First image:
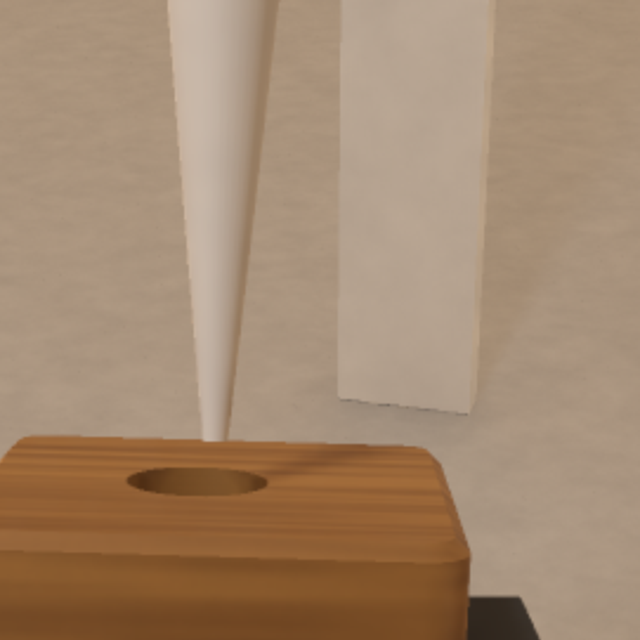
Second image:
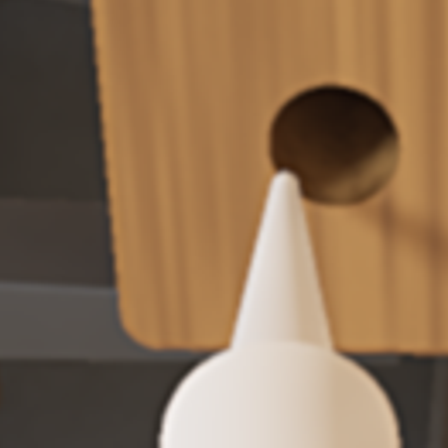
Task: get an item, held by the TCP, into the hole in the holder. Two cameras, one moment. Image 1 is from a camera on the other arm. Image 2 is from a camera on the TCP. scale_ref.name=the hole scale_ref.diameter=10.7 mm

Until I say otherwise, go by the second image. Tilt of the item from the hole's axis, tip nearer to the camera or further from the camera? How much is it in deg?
1.5 degrees further

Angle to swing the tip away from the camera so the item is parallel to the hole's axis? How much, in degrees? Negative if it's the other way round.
-1.5

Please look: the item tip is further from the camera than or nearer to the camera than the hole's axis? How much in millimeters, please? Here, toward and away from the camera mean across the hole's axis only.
2.2 mm further

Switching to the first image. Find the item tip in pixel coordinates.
(215, 440)

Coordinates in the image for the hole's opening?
(197, 481)

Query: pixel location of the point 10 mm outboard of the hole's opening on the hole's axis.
(199, 348)

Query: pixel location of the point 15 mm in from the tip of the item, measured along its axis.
(219, 231)

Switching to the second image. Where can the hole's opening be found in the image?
(334, 146)

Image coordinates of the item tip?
(285, 184)

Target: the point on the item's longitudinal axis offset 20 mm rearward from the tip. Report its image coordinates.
(283, 305)

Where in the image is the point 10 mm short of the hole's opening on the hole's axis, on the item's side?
(323, 203)

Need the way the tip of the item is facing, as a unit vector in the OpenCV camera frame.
[-0.02, -0.59, 0.81]

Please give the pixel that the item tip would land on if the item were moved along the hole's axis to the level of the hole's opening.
(289, 162)

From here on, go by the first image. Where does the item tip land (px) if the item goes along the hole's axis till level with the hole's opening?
(214, 491)
